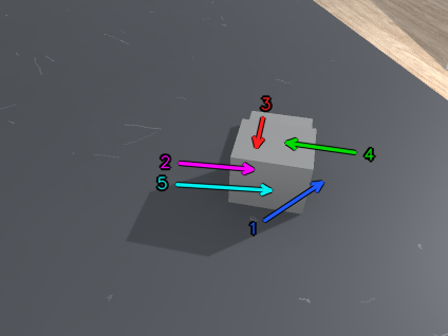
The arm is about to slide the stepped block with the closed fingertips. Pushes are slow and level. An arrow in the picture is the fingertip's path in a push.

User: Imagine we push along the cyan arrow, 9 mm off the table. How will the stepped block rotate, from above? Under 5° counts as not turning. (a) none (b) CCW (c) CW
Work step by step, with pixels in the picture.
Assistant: The push goes from (177, 184) to (270, 190).
In the picture, it goes mostly right.
The center of mass is at (273, 157). Projected to the push's height, it's at (272, 164).
The push's line passes below the center of mass.
Pushing right, below the center of mass, turns it counterclockwise.
Answer: b
